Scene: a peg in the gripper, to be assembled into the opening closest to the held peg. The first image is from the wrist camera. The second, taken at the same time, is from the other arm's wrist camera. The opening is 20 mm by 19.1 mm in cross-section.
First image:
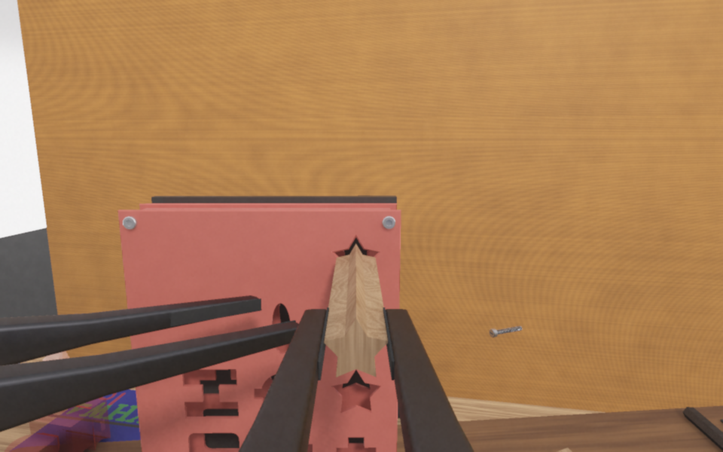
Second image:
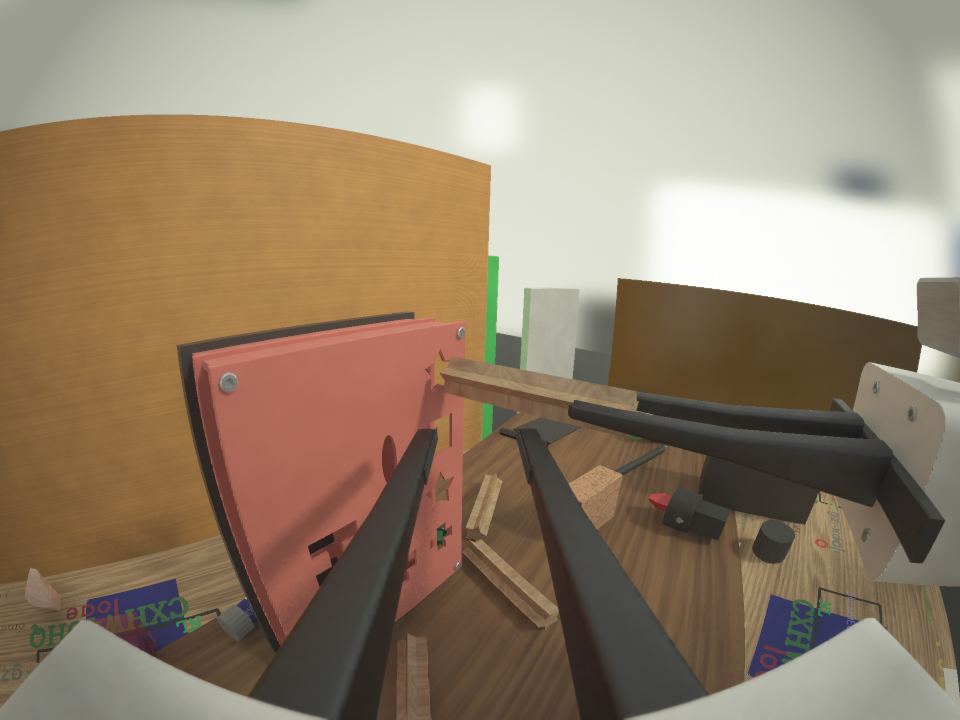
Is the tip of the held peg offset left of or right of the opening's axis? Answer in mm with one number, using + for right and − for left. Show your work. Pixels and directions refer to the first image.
Leading end at (356, 263), opening at (356, 259)
Gap along the axis ≈ 6.5 mm
Pushed straight in, it lands at (356, 259)
Its miss has a component of 0.0 px left
Scale that way ≈ 2.19 px/mm
Offset = 0.0 / 2.19 = 0.0 mm
=> 0.0

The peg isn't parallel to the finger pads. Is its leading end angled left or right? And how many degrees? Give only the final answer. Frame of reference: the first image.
0 degrees
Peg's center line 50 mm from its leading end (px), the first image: (356, 303)
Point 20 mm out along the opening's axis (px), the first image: (356, 272)
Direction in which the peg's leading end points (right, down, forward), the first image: [-0.01, -0.19, 0.98]
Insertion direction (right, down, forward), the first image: [-0.01, -0.19, 0.98]
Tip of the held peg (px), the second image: (450, 374)
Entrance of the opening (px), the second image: (440, 372)
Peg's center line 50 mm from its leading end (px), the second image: (549, 396)
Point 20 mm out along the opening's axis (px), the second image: (474, 380)
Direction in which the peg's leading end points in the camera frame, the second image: [-0.83, -0.16, 0.54]
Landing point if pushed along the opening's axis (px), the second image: (440, 372)
